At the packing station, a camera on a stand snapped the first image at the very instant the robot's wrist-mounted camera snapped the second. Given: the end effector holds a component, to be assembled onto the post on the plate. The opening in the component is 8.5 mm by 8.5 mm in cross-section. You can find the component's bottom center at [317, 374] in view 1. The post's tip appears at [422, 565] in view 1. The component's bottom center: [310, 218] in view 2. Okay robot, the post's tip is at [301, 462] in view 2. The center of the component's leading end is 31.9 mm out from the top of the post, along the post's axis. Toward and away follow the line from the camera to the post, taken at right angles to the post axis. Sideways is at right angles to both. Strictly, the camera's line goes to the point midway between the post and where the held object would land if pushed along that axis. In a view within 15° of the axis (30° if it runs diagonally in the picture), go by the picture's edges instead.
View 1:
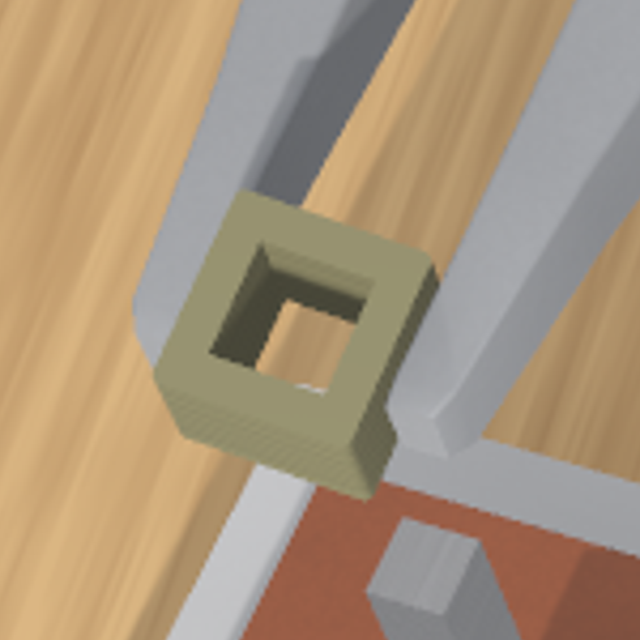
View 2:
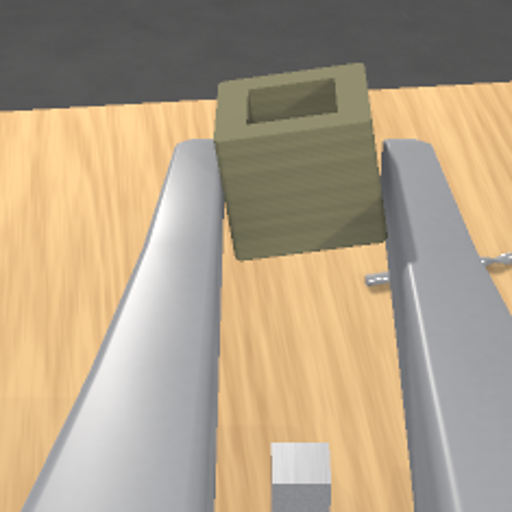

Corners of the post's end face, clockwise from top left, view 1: [402, 516], [479, 540], [443, 615], [365, 591]
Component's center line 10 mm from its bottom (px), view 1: [297, 329]
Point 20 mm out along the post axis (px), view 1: [367, 438]
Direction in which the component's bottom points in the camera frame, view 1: [-0.05, 0.46, 0.89]
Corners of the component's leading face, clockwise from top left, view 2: [238, 194], [379, 176], [388, 243], [235, 263]
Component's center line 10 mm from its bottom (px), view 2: [295, 126]
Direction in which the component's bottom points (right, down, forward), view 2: [0.15, 0.90, 0.41]
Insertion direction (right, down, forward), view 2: [0.00, 0.84, 0.55]
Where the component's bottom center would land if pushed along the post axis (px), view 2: [304, 452]
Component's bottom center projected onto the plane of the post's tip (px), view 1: [408, 582]

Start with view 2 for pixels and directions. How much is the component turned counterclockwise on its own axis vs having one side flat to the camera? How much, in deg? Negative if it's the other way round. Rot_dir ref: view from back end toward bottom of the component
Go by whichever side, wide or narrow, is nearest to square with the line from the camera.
-3

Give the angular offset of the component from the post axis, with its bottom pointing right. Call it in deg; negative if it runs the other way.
9

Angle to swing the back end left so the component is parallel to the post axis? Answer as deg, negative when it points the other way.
-9

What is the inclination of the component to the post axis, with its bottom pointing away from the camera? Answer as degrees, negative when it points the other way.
-8

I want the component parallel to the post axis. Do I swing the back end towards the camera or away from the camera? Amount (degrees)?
8° towards

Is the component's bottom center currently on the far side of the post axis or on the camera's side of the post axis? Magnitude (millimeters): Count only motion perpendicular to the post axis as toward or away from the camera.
2 mm to the far side

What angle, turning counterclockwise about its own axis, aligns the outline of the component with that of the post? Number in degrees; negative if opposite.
0
